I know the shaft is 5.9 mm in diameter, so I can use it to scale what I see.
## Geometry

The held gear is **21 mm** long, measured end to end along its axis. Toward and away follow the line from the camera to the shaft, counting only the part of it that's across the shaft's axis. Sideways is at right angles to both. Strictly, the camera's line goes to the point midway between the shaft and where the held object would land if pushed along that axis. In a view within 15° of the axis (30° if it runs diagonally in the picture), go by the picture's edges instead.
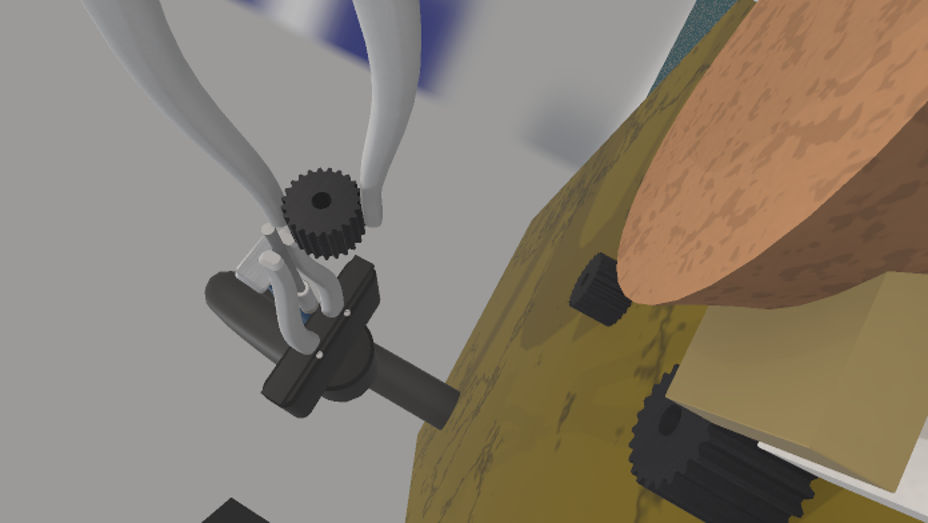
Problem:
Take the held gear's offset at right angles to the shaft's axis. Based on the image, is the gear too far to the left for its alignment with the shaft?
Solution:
No
